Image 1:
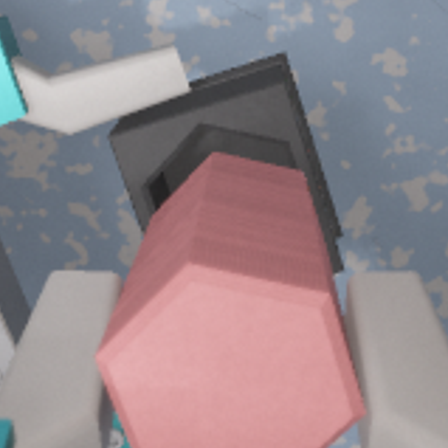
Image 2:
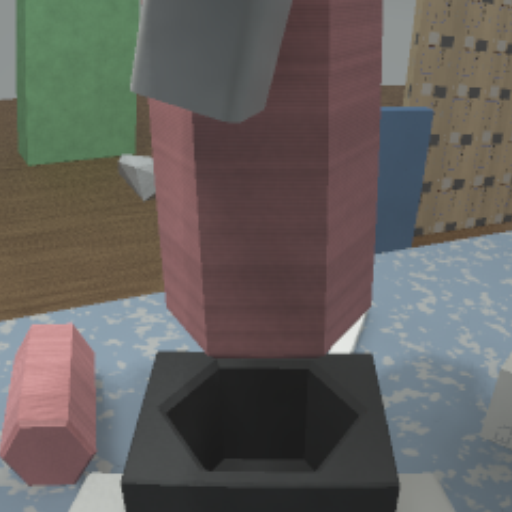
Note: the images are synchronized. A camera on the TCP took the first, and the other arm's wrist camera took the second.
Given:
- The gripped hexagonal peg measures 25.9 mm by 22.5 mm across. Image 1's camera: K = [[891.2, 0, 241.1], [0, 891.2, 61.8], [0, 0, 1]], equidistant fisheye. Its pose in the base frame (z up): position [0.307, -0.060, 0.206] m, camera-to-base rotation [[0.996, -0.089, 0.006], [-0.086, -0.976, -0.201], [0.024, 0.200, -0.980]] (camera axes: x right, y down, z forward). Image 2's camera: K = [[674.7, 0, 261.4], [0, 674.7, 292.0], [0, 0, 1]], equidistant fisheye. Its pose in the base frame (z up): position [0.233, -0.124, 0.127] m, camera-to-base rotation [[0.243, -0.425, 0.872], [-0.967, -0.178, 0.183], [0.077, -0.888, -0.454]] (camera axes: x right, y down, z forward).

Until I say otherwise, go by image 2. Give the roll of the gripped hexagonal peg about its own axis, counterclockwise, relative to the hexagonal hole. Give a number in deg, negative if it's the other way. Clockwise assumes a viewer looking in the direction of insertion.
-1
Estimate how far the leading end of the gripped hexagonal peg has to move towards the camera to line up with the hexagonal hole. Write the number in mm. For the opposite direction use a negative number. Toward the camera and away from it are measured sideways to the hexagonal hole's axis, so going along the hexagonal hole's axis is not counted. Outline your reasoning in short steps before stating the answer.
Image 2: tip at (268, 315), hexagonal hole at (262, 409)
Image 1: tip at (240, 233), hexagonal hole at (227, 206)
Let g be the gap along the axis, d the offset away from image 2's camera, and s the offset to the right in image 2
s ≈ 0.8 mm
In image 2 it looks 11.9 mm out along the axis: 0.79 g + 0.61 d = 11.9
In image 1 it looks 2.2 mm across the axis (right is positive): 0.92 d + 0.4 s = 2.2
Solving: g = 13.5 mm, d = 2.0 mm
Answer: 2.0
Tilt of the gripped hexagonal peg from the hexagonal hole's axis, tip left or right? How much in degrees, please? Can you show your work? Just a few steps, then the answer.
Tip at (268, 315)
20 mm back along its center line: (265, 162)
If it were straight, that would be at (268, 162)
The difference has a component of 3.3 px left
At about 8.77 px/mm, that's 3.3 / 8.77 = 0.4 mm
Its tail end leans asin(0.4 / 20) = 1° that way, so its tip points right
Answer: 1 deg right
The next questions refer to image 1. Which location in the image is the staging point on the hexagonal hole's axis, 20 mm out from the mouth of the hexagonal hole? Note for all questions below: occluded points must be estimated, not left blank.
(224, 247)
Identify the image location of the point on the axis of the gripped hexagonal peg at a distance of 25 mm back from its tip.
(237, 295)
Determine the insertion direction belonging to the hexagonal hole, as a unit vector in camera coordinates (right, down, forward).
[0.01, -0.13, 0.99]
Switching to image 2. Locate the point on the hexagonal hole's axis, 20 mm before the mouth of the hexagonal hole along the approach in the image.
(261, 275)
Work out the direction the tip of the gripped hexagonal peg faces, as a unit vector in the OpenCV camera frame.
[0.02, 0.89, 0.46]
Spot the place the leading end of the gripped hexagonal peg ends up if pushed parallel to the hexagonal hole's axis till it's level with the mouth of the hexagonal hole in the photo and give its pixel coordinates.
(268, 400)
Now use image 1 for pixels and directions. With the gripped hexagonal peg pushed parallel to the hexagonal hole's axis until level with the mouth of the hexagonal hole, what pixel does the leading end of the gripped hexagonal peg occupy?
(241, 206)
